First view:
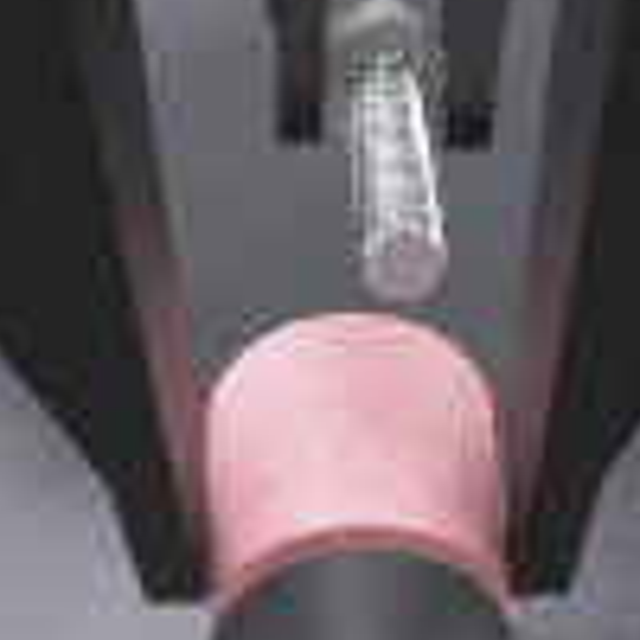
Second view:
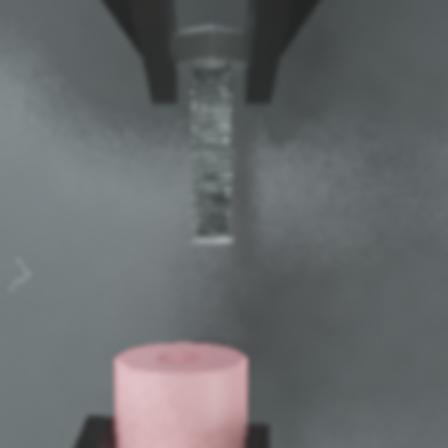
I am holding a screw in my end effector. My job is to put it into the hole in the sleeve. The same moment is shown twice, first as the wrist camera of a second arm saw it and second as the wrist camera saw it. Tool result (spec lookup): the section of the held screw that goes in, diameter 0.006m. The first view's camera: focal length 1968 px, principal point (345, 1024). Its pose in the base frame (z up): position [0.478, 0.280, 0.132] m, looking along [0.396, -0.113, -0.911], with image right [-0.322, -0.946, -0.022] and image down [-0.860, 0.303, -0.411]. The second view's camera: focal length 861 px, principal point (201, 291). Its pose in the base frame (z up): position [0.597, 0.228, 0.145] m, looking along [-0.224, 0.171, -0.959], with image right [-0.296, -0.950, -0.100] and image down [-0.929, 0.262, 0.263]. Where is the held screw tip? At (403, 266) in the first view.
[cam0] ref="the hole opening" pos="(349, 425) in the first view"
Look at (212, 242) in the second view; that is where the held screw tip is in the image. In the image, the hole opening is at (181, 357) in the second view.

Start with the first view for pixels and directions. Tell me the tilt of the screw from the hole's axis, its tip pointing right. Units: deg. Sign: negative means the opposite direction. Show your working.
Tip at (403, 266)
20 mm back along its center line: (385, 114)
If it were straight, that would be at (389, 85)
The difference has a component of 5.9 px left
At about 13.42 px/mm, that's 5.9 / 13.42 = 0.4 mm
Its back end leans asin(0.4 / 20) = 1° that way, so its tip points right
Answer: 1

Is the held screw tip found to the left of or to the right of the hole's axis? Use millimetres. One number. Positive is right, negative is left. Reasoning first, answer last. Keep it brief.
Tip at (403, 266), hole at (349, 425)
Gap along the axis ≈ 16.1 mm
Pushed straight in, it lands at (416, 433)
Its miss has a component of 66.3 px right
Scale that way ≈ 15.46 px/mm
Offset = 66.3 / 15.46 = 4.3 mm
Answer: 4.3

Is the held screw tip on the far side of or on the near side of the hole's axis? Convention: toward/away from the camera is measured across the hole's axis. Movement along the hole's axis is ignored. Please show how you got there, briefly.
The first view: tip at (403, 266), hole at (349, 425)
The second view: tip at (212, 242), hole at (181, 357)
Let g be the gap along the axis, d the offset away from the first view's camera, and s the offset to the right in the first view
s ≈ 4.3 mm
In the first view it looks 10.3 mm out along the axis: 0.68 g - 0.73 d + 0.02 s = 10.3
In the second view it looks 15.8 mm out along the axis: 0.97 g + 0.24 d - 0.04 s = 15.8
Solving: g = 16.2 mm, d = 1.1 mm
Answer: Far side

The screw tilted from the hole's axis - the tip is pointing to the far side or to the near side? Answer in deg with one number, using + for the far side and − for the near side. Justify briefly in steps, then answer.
Tip at (403, 266)
20 mm back along its center line: (385, 114)
If it were straight, that would be at (389, 85)
The difference has a component of 27.5 px to the far side
At about 12.14 px/mm, that's 27.5 / 12.14 = 2.3 mm
Its back end leans asin(2.3 / 20) = 7° that way, so its tip points to the near side
Answer: -7

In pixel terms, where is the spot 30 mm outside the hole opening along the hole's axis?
(333, 129)

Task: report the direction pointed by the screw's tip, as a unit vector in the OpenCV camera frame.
[0.05, 0.80, -0.60]

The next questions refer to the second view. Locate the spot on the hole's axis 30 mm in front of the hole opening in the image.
(179, 140)

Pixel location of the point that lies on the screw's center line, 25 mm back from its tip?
(211, 58)

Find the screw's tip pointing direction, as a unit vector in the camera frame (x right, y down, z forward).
[0.01, 1.00, 0.05]

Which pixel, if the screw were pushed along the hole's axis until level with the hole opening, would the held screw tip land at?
(212, 356)

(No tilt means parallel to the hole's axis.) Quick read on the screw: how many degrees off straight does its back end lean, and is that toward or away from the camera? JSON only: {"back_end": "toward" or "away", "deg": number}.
{"back_end": "away", "deg": 7}

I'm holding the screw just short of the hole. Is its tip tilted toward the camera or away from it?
Toward the camera.

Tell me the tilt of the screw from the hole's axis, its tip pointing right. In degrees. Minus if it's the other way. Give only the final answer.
0

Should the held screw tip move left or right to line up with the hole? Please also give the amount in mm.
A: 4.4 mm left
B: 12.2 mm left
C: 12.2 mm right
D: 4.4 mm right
A
